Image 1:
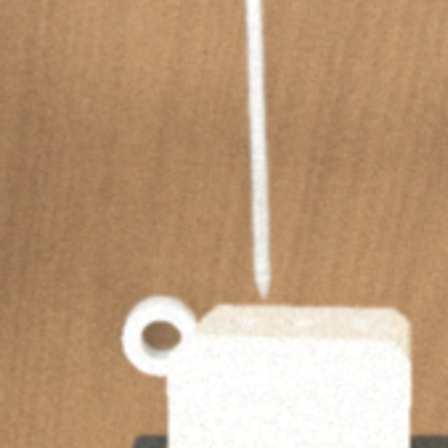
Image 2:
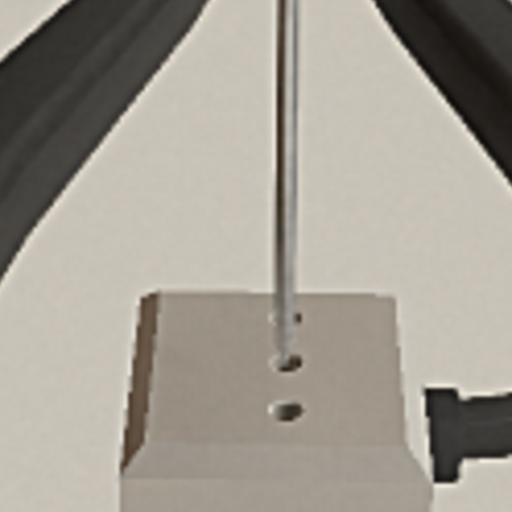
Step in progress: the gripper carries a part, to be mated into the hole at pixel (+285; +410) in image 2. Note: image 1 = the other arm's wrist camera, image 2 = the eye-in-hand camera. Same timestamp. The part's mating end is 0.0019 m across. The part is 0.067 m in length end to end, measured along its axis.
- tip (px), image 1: (263, 299)
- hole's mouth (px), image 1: (242, 322)
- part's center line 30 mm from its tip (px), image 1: (255, 43)
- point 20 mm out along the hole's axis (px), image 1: (242, 154)
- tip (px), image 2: (283, 365)
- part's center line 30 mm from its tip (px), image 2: (287, 64)
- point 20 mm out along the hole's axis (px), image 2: (288, 208)
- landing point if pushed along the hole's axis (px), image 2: (283, 392)
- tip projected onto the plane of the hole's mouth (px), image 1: (263, 322)
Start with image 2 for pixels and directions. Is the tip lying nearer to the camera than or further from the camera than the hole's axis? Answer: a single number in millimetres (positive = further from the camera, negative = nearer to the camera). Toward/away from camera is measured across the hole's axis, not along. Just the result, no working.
+3
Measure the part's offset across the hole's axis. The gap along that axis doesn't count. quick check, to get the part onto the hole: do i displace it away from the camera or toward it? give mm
toward the camera, 3 mm
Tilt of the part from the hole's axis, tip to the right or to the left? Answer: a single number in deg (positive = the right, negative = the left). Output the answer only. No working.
0
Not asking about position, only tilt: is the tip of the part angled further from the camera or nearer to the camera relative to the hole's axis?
further
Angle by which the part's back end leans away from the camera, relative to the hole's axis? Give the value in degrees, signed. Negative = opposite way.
-2
